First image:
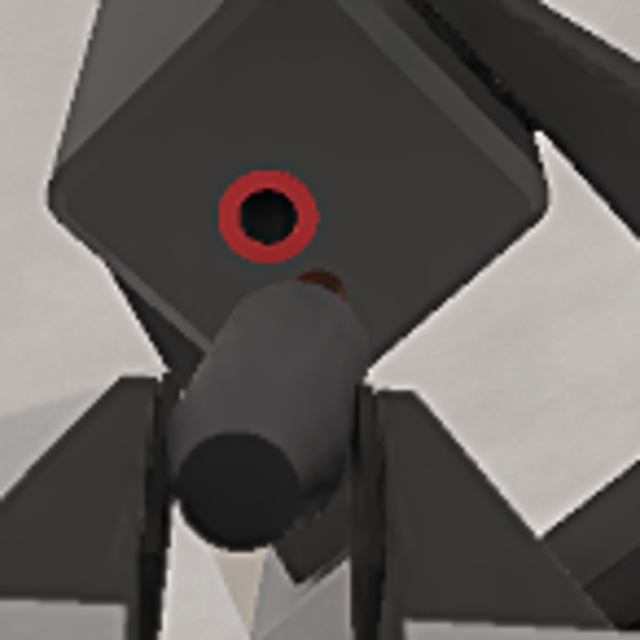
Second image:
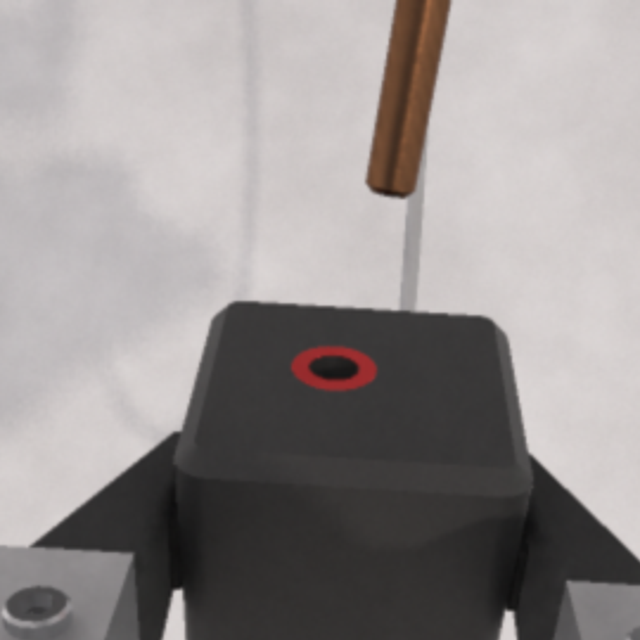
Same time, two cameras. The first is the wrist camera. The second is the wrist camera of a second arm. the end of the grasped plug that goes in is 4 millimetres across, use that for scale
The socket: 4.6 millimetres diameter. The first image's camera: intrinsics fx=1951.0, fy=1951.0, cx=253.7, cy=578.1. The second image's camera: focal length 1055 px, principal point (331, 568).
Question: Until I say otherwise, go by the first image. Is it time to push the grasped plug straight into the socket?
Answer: Not yet. Swing the grasped plug's rear end 5° right and 14° to the far side, pivoting on its tip. Shift the grasped plug 3.8 mm left and 1.2 mm to the far side. Then guide it straight in.
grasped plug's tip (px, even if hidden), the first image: (318, 296)
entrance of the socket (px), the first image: (267, 216)
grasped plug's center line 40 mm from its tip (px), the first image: (252, 456)
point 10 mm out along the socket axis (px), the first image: (265, 272)
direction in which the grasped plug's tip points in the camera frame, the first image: [0.11, -0.33, 0.94]
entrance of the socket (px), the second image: (334, 368)
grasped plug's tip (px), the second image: (388, 194)
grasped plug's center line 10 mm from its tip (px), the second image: (414, 53)
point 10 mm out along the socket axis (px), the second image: (340, 262)
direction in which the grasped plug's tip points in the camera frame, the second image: [-0.16, 0.88, 0.45]
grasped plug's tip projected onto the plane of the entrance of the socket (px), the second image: (373, 381)
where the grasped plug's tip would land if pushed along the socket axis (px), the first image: (317, 202)
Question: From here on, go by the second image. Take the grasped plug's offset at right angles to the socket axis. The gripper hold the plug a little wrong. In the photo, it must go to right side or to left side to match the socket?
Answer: Left side
